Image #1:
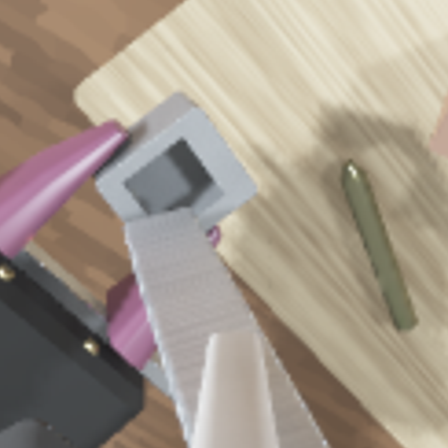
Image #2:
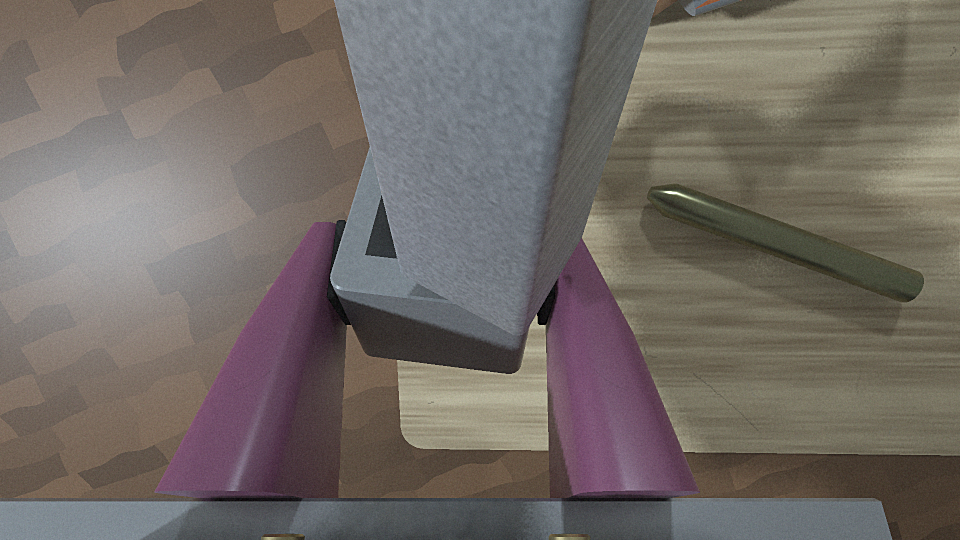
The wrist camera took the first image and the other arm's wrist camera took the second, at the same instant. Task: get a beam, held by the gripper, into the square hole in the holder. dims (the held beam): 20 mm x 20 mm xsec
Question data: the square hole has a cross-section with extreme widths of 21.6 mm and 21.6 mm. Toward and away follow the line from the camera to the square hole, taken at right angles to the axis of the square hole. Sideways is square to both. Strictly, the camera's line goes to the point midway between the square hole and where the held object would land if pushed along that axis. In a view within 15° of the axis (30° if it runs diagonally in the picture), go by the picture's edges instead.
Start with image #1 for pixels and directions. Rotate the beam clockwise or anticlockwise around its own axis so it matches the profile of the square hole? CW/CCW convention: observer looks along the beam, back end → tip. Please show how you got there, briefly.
Across its tip, its midline runs from [130, 256] to [198, 237]
Matched to the square hole, that would run from [136, 268] to [193, 226]
So it's rolled about 23° clockwise
Answer: Anticlockwise
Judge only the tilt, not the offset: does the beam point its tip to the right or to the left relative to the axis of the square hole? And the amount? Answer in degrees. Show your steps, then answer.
Tip at [164, 247]
50 mm back along its center line: [196, 321]
If it were straight, that would be at [198, 319]
The difference has a component of 2.8 px to the left
At about 4.35 px/mm, that's 2.8 / 4.35 = 0.6 mm
Its back end leans asin(0.6 / 50) = 1° that way, so its tip points to the right
Answer: 1° right
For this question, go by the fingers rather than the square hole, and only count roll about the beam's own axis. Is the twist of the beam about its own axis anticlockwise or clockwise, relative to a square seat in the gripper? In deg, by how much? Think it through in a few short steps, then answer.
Across its tip, its midline runs from [130, 256] to [198, 237]
Square in the fingers, that would run from [129, 249] to [199, 244]
So it's rolled about 12° anticlockwise
Answer: 12° anticlockwise
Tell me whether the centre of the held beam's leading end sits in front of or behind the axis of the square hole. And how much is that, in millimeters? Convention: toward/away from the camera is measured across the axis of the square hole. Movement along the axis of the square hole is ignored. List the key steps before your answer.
Image #1: tip at [164, 247], square hole at [174, 189]
Image #2: tip at [493, 250], square hole at [443, 207]
Let g be the gap along the axis, d the offset away from image #1's camera, and s the offset to the right in image #1
s ≈ -10.1 mm
In image #1 it looks 12.5 mm out along the axis: 0.32 g + 0.95 d + 0.06 s = 12.5
In image #2 it looks -6.6 mm out along the axis: 0.6 g - 0.31 d + 0.74 s = -6.6
Solving: g = 7.3 mm, d = 11.3 mm
Answer: 11.3 mm behind
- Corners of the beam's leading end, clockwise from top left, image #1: [122, 223], [191, 205], [206, 269], [139, 288]
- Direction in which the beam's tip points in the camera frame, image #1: [-0.22, -0.35, 0.91]
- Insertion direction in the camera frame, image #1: [-0.23, -0.34, 0.91]
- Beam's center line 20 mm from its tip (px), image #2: [498, 157]
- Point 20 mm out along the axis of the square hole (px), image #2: [436, 119]
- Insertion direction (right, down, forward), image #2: [-0.01, 0.50, 0.87]
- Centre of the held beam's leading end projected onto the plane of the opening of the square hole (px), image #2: [491, 275]
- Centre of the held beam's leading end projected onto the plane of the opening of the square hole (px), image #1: [160, 238]
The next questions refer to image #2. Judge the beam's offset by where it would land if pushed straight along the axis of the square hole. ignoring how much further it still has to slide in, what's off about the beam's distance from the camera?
it's too close
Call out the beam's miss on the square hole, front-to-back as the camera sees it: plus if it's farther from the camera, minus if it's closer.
-13.2 mm
